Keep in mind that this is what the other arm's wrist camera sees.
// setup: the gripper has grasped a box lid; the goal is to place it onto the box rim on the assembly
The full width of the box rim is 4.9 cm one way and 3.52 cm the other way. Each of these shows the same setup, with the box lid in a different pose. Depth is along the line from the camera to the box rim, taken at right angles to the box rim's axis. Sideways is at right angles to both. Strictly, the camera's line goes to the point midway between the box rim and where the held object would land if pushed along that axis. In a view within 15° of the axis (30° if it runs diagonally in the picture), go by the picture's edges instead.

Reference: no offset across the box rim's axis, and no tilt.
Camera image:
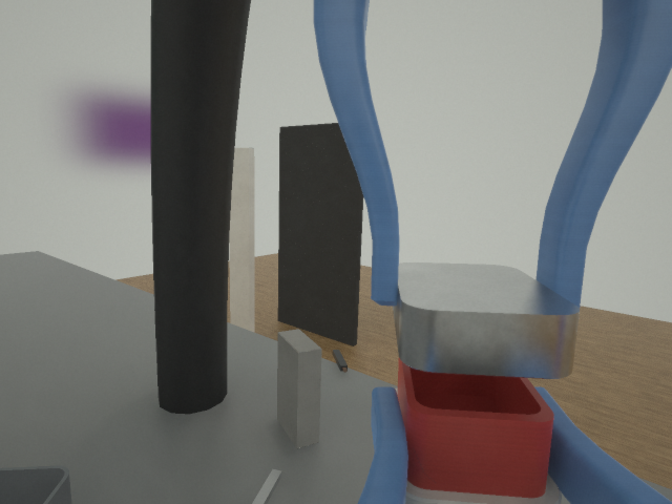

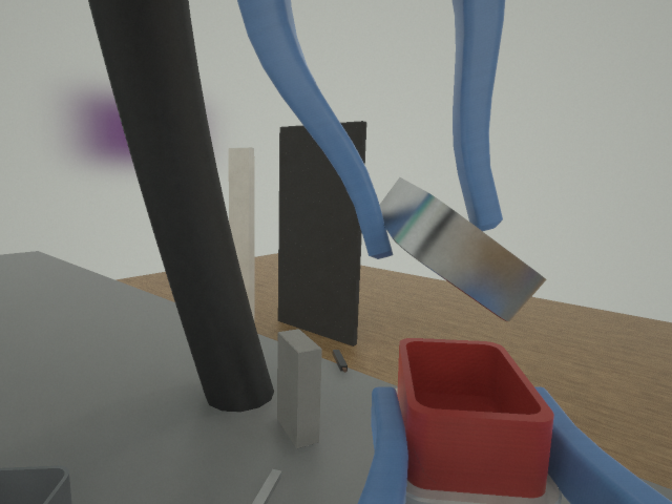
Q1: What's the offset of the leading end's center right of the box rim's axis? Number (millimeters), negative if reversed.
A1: -11
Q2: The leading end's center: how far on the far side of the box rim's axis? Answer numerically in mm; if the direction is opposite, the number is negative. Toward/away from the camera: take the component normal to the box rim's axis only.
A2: 12
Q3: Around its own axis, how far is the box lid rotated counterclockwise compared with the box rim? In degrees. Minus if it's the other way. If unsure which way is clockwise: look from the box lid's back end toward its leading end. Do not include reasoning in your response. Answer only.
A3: 9
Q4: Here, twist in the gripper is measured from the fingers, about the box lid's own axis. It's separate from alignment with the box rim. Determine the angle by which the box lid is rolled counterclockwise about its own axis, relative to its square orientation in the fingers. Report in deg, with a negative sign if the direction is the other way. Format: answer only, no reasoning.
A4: 8
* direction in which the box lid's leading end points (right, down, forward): [-0.58, 0.79, 0.21]

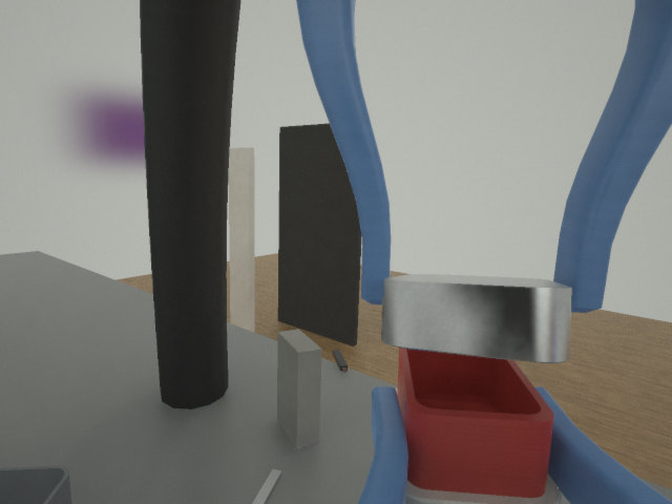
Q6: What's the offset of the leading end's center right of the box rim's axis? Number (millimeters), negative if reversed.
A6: 2
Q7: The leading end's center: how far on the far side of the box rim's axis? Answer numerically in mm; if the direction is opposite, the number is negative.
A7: -7
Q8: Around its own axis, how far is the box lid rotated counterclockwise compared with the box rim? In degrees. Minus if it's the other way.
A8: -16
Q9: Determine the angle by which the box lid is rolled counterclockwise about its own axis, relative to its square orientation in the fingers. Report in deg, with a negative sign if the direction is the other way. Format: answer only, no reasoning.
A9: -16
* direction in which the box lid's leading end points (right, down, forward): [-0.03, 1.00, -0.01]

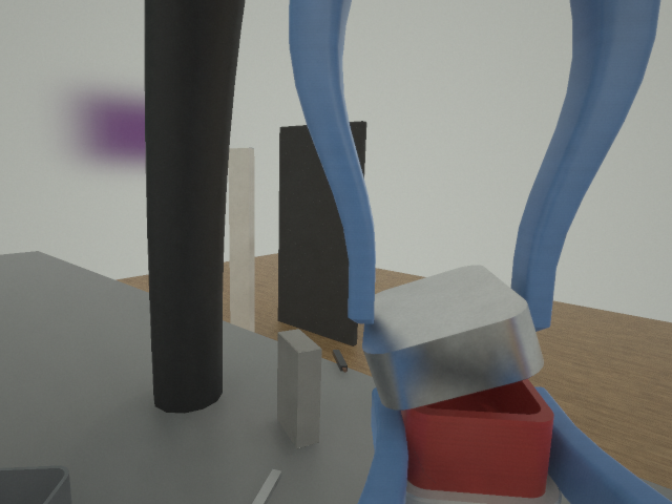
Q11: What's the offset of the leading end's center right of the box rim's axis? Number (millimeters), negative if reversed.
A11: -5
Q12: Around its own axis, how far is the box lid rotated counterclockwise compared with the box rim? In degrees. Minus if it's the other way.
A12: 0
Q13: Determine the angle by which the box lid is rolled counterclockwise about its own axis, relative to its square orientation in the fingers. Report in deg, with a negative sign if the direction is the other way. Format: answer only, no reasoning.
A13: 0
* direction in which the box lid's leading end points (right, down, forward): [0.33, 0.94, 0.13]

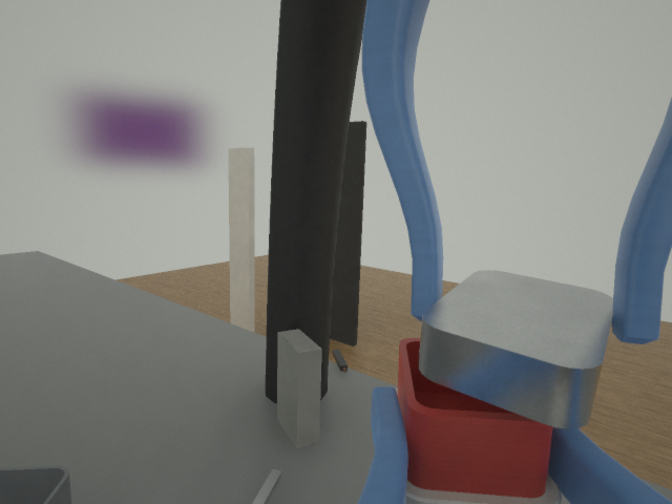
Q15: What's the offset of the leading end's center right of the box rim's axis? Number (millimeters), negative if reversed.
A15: 14
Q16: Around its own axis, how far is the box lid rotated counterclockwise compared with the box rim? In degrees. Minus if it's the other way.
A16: -31
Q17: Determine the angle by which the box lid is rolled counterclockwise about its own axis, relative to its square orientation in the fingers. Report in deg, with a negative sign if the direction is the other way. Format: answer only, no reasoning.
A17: -14
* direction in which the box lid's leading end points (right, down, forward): [-0.01, 0.96, 0.29]

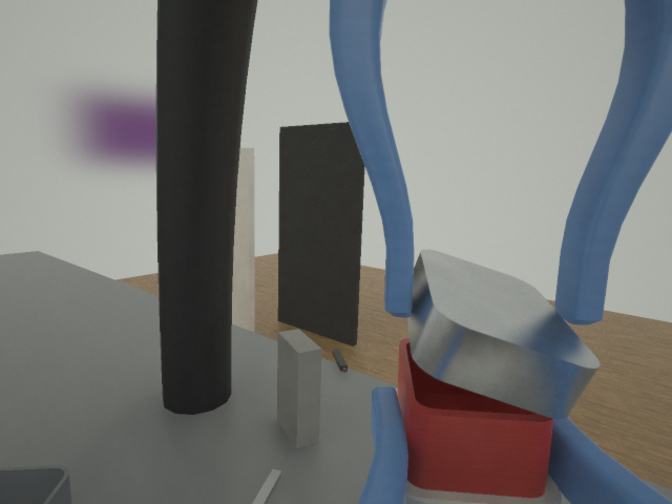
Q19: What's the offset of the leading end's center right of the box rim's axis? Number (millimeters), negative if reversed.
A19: 2
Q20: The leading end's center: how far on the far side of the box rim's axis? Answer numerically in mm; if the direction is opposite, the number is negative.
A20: 1
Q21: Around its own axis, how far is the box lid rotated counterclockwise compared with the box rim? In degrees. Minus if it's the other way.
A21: 0
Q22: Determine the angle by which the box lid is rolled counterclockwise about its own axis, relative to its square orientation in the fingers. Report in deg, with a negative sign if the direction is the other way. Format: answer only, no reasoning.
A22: -1
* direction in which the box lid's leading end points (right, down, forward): [-0.29, 0.90, 0.33]

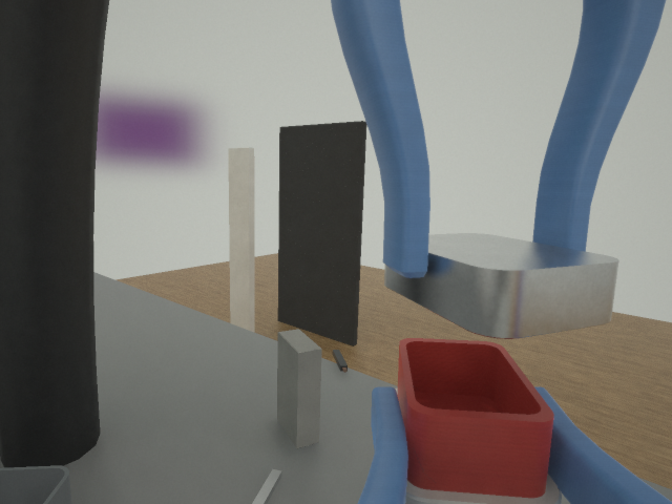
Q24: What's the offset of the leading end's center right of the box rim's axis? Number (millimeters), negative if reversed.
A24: 4
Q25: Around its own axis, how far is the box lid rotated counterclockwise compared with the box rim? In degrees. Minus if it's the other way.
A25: 26
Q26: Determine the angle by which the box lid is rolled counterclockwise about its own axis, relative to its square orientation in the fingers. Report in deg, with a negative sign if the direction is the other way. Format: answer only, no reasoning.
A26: 5
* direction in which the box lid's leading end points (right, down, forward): [-0.01, 0.98, 0.17]

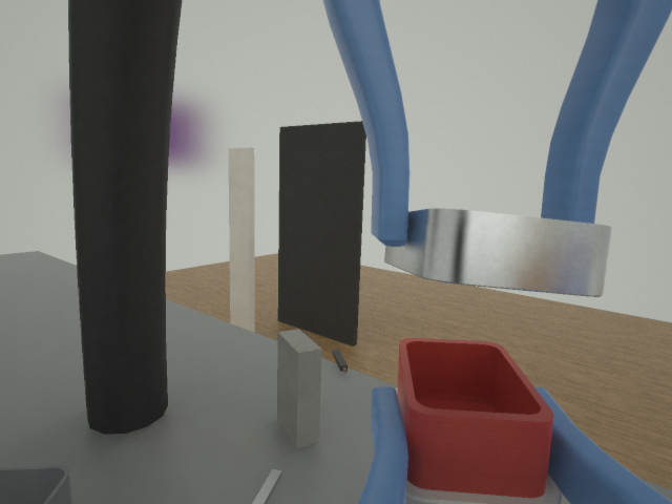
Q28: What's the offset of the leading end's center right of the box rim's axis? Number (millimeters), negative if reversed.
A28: 1
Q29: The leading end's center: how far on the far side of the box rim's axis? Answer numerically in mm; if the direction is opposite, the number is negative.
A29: -6
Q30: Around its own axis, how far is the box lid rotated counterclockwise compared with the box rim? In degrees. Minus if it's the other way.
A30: 10
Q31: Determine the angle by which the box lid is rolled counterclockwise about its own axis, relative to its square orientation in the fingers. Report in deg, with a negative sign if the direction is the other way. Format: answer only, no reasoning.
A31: 0
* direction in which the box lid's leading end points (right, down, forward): [-0.10, 0.99, 0.05]
